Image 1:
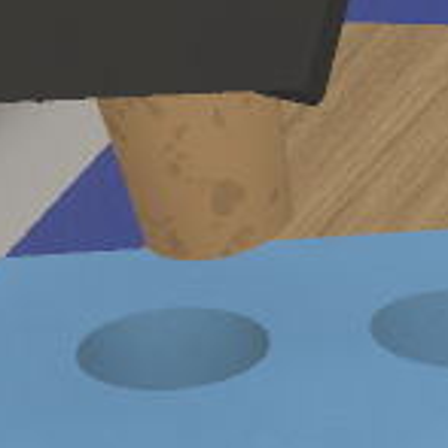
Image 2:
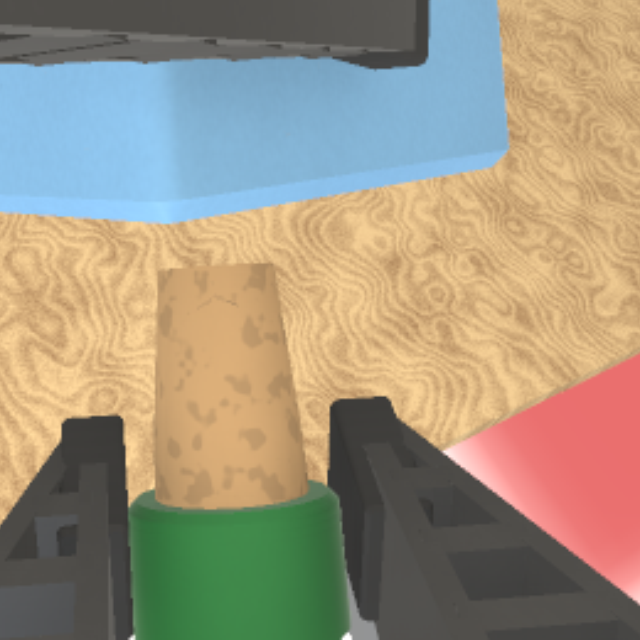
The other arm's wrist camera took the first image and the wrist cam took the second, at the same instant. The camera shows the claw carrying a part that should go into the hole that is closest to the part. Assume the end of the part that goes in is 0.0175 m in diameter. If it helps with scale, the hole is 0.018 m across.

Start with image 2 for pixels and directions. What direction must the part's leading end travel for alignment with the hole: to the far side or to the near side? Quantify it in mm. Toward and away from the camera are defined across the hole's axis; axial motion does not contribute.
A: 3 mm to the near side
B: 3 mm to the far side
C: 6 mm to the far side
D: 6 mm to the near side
D

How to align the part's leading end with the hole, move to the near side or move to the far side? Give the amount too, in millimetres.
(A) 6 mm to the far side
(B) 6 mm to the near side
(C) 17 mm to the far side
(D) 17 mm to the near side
B

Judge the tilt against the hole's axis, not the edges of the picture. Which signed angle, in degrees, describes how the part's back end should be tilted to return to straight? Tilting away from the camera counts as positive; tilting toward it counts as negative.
+11.3°
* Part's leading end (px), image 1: [218, 222]
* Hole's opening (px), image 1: [173, 345]
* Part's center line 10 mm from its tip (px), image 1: [197, 126]
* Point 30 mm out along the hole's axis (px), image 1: [152, 29]
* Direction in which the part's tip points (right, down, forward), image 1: [0.19, 0.93, 0.31]
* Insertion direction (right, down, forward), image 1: [0.05, 0.98, 0.19]
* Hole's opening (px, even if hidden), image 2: [215, 186]
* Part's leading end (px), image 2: [215, 267]
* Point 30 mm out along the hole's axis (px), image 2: [232, 447]
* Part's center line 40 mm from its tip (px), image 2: [241, 628]
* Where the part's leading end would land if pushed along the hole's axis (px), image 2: [210, 182]
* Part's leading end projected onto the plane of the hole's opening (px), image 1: [224, 324]

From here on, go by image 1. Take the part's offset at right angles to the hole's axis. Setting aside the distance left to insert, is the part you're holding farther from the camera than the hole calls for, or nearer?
Farther

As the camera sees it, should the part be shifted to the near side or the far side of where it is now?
the near side
